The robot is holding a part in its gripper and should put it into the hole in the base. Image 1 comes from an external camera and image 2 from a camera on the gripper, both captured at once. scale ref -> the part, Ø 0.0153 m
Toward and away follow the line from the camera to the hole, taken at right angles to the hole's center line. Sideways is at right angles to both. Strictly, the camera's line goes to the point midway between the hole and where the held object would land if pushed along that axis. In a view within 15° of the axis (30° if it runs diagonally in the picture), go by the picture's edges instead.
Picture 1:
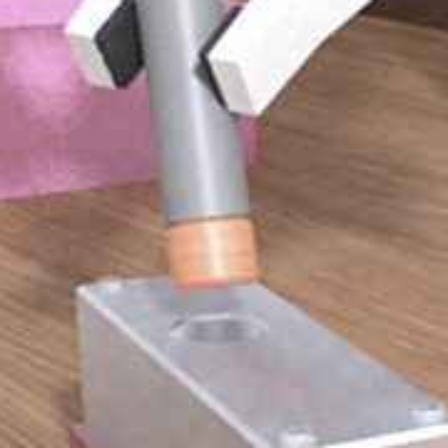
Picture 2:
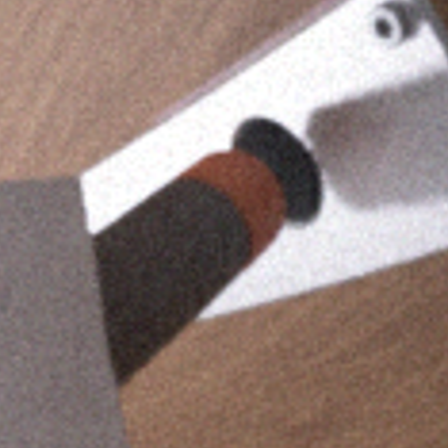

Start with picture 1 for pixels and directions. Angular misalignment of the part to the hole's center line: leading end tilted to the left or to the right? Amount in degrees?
5 degrees right

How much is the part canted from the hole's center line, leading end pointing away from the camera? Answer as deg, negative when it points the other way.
-20

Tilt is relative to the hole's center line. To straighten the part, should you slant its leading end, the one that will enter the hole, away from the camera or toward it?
away

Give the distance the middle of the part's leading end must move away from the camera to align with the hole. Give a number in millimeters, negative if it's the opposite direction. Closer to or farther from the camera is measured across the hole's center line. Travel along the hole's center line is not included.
0.0
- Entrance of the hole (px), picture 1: [217, 327]
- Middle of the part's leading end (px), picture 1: [216, 286]
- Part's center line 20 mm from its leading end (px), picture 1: [202, 176]
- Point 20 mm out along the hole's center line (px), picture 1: [213, 220]
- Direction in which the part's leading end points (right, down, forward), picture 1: [0.13, 0.99, -0.01]
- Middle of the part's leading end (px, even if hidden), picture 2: [236, 200]
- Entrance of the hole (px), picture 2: [275, 173]
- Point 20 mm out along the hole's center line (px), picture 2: [169, 243]
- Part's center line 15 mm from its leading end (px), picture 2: [181, 246]
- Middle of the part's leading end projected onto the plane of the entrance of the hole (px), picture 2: [275, 173]
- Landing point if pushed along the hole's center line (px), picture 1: [218, 327]

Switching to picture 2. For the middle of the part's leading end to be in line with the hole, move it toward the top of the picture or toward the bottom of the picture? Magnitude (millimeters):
0.1 mm up

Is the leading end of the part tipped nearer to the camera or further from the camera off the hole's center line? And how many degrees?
20 degrees further

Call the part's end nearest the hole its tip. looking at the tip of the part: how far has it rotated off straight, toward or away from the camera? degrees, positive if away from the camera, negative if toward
+20°
